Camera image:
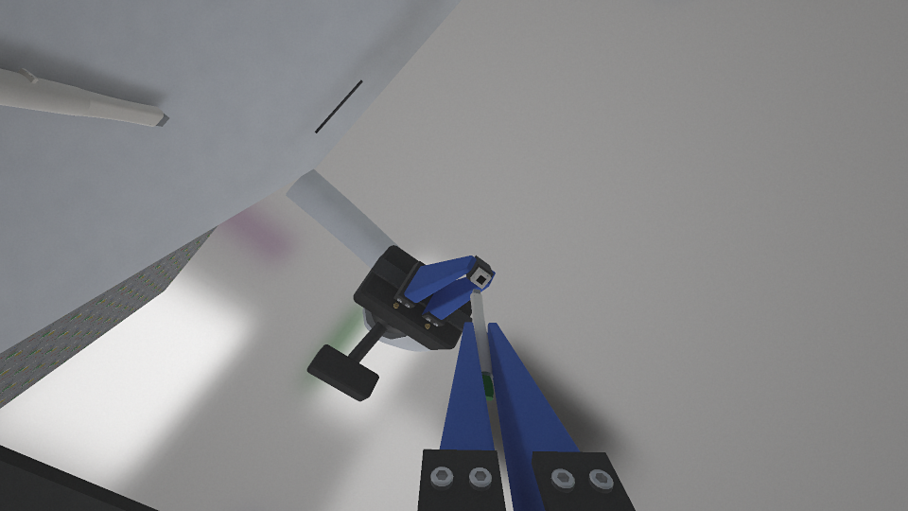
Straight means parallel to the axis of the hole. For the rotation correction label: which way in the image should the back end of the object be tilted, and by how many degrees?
Right, 5°

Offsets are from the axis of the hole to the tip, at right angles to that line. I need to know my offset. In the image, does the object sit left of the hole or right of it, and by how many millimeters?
Left of it, 5 mm

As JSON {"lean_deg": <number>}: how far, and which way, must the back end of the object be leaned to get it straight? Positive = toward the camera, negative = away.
{"lean_deg": 10}

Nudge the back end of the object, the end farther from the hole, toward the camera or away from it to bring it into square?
Toward the camera

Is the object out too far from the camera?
Yes

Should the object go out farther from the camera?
No
